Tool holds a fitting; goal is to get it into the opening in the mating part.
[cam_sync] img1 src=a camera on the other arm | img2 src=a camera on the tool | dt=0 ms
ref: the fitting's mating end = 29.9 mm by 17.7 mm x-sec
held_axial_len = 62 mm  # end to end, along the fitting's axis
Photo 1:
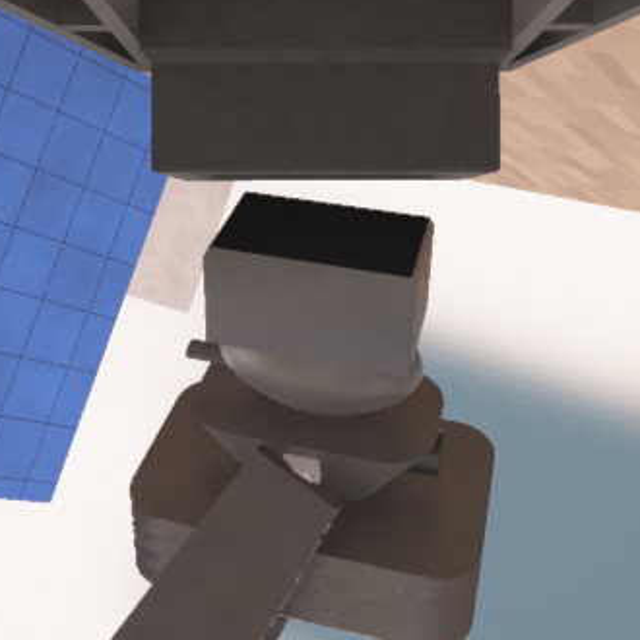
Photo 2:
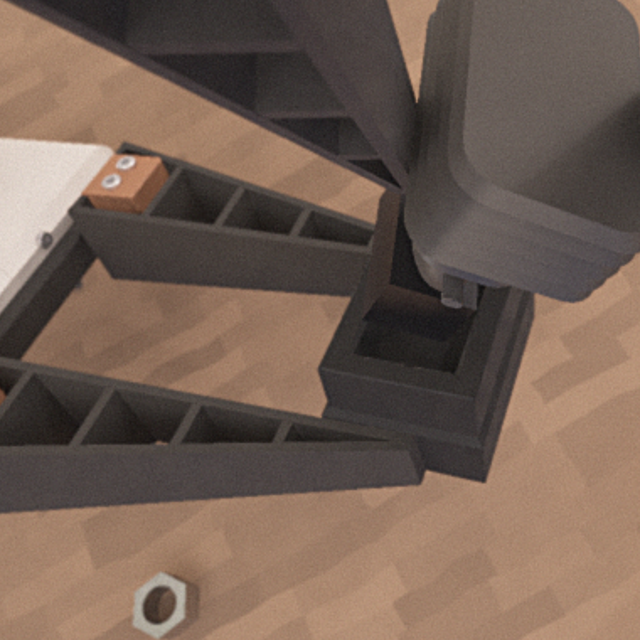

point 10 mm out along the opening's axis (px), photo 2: (424, 267)
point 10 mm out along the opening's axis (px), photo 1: (323, 245)
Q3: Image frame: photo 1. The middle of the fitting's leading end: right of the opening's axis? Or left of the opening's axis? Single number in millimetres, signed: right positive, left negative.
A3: -0.2
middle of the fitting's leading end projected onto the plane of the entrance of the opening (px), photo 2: (411, 296)
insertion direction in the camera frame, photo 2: [0.03, 0.66, 0.75]
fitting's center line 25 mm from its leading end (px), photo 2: (458, 208)
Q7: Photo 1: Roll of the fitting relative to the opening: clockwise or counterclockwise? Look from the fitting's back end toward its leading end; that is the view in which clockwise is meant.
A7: counterclockwise
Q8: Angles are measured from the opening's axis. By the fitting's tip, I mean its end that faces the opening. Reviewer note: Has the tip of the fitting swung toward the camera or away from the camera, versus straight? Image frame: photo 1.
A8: The tip has swung 30° toward the camera.
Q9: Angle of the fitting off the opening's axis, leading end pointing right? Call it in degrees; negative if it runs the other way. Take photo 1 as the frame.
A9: 1
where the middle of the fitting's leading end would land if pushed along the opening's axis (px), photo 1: (322, 176)
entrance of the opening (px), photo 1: (323, 177)
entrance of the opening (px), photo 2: (428, 298)
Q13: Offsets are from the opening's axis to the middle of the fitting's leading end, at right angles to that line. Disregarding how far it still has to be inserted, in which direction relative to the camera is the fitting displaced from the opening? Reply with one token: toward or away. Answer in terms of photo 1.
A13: toward
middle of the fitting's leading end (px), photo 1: (322, 231)
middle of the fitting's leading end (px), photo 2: (408, 272)
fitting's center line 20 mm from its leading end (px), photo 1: (319, 344)
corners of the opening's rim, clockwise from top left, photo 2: (405, 235), (497, 250), (454, 371), (352, 351)
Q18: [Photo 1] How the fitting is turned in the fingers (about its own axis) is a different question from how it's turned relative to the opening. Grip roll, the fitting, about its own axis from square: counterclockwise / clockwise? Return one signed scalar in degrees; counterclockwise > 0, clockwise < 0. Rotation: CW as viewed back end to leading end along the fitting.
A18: -2
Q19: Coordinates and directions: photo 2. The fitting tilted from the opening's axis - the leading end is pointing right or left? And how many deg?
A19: 27° left
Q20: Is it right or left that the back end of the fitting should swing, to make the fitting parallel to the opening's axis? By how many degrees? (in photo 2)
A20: 27° left
